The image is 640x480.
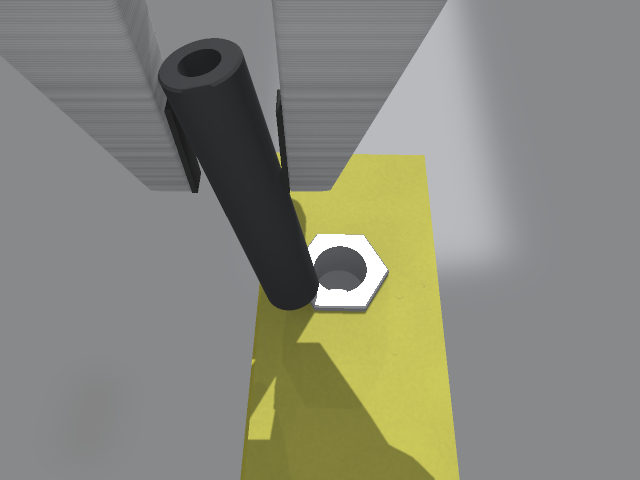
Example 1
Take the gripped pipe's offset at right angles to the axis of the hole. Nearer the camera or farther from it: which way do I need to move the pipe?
Farther from it.
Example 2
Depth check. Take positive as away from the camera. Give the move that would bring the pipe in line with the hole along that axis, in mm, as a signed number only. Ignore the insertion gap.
+4.9
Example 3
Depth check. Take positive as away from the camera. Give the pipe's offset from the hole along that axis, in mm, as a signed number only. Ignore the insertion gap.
-4.9
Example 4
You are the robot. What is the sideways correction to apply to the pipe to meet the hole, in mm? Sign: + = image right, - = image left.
+10.6 mm
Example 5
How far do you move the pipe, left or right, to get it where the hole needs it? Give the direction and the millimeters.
10.6 mm right
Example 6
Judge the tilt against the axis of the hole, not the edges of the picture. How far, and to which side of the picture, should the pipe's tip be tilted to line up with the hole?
9.8° to the left
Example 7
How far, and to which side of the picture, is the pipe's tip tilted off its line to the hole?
9.8° to the right
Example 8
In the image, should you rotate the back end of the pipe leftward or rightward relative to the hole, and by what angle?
Rightward, 9.8°
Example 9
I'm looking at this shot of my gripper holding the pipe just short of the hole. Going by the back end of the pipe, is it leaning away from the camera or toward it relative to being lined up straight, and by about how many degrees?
Away from the camera, 4.7°
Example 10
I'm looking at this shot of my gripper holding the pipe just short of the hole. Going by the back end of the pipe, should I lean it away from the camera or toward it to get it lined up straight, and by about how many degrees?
Toward the camera, 4.7°
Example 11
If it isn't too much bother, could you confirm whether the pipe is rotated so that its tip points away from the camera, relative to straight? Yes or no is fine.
No
